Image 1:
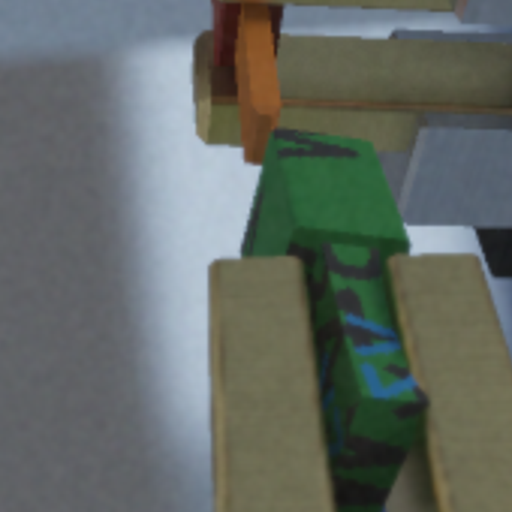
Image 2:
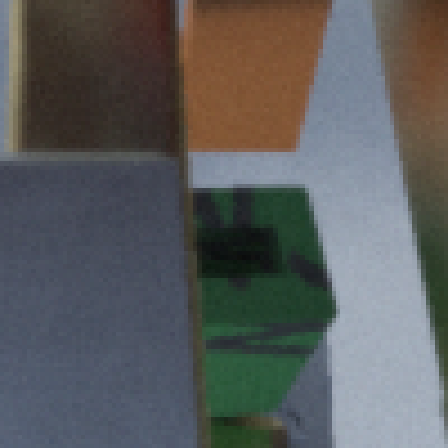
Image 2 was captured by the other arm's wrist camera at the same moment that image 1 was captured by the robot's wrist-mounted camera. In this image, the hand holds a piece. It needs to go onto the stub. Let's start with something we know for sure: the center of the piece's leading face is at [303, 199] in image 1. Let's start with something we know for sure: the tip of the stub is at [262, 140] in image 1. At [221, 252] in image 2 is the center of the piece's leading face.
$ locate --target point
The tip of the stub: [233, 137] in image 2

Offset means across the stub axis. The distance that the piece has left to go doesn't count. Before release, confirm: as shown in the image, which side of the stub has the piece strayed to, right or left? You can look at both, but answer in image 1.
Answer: Right
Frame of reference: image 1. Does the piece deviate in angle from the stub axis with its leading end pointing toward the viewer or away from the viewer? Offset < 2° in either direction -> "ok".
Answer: away
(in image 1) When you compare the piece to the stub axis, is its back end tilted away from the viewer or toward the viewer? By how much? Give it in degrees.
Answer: toward, 8°
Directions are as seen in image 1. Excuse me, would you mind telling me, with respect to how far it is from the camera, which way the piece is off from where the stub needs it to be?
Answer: Too far from the camera
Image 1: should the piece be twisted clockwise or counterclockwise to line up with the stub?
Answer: counterclockwise
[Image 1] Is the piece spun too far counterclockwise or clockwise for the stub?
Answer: Clockwise
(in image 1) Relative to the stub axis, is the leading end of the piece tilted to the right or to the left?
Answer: left
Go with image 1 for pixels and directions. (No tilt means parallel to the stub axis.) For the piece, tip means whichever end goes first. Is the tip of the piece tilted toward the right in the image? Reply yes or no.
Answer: no
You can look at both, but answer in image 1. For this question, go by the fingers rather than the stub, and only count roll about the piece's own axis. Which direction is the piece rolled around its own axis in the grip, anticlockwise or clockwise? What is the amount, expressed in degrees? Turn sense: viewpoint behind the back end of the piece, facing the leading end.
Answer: clockwise, 11°
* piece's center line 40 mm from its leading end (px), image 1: [365, 445]
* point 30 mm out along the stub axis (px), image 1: [279, 310]
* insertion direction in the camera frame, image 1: [-0.01, -0.72, 0.70]
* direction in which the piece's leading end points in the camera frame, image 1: [-0.04, -0.61, 0.79]
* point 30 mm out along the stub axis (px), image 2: [205, 295]
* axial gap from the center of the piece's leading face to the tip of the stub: 11.7 mm
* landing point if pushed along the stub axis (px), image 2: [234, 185]
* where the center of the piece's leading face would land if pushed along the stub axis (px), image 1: [295, 139]
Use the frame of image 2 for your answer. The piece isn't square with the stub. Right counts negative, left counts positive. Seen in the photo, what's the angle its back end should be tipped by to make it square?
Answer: -7°
